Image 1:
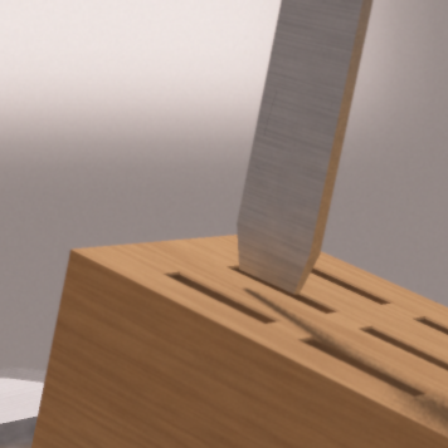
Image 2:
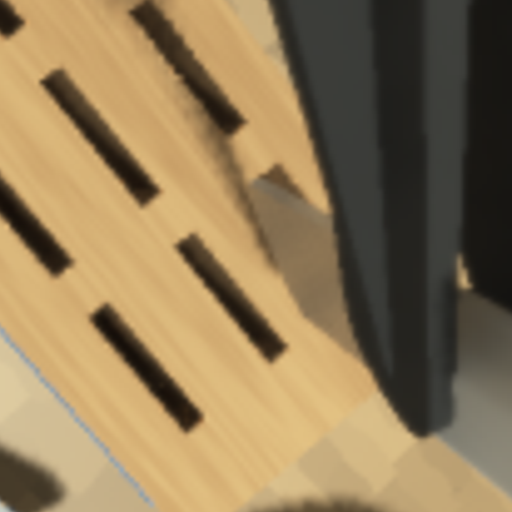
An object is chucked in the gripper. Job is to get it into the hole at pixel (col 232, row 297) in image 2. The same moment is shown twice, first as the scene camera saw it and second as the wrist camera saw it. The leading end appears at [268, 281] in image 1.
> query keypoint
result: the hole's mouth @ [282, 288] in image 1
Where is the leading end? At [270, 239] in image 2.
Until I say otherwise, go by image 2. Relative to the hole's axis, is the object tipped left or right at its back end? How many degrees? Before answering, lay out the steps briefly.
Leading end at [270, 239]
50 mm back along its center line: [354, 297]
If it were straight, that would be at [353, 254]
The difference has a component of 1.3 px right
At about 7.38 px/mm, that's 1.3 / 7.38 = 0.2 mm
Its back end leans asin(0.2 / 50) = 0° that way
Answer: 0 deg

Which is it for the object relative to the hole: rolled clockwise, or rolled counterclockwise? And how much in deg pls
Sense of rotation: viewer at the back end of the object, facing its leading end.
Clockwise, 15 deg

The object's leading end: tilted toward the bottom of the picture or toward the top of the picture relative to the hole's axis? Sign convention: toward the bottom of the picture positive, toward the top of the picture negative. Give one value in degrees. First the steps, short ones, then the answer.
Leading end at [270, 239]
50 mm back along its center line: [354, 297]
If it were straight, that would be at [353, 254]
The difference has a component of 42.3 px toward the bottom of the picture
At about 7.63 px/mm, that's 42.3 / 7.63 = 5.5 mm
Its back end leans asin(5.5 / 50) = 6° that way, so its leading end points toward the top of the picture
Answer: -6

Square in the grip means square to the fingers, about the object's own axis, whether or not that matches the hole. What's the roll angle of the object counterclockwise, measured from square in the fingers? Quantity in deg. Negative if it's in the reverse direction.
0

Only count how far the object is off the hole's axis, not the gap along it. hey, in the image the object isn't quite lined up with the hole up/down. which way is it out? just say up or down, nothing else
up

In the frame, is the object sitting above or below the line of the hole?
Above
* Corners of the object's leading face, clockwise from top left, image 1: [239, 269], [244, 269], [299, 294], [294, 293]
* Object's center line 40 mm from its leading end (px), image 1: [313, 62]
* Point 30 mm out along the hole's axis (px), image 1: [319, 135]
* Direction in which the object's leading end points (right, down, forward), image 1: [-0.21, 0.96, 0.18]
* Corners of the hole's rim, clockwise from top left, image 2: [174, 246], [193, 230], [288, 347], [269, 363]
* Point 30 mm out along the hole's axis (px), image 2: [272, 313]
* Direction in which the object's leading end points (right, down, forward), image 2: [-0.32, -0.22, 0.92]
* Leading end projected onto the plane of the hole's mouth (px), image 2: [265, 238]
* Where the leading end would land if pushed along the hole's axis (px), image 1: [263, 301]

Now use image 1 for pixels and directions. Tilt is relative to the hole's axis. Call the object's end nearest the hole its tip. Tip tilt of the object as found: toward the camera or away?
As found, the tip is tilted 6° toward the camera.
